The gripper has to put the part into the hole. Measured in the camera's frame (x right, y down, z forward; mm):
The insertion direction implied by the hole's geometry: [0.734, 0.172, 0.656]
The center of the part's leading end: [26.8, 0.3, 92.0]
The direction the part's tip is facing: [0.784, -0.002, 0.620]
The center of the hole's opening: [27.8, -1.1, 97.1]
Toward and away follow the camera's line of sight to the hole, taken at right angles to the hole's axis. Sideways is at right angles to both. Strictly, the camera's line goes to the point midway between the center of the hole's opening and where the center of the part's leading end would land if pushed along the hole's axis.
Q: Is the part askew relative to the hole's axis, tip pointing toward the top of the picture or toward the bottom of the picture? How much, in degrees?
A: Up, 11 deg
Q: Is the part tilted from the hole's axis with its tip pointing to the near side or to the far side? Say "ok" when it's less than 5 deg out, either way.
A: ok
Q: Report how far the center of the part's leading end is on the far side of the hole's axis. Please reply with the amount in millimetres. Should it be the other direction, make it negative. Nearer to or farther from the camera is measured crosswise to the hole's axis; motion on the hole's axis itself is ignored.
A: -4
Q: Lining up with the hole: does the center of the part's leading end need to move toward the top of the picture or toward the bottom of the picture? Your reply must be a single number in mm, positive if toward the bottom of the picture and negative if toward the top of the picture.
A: -1
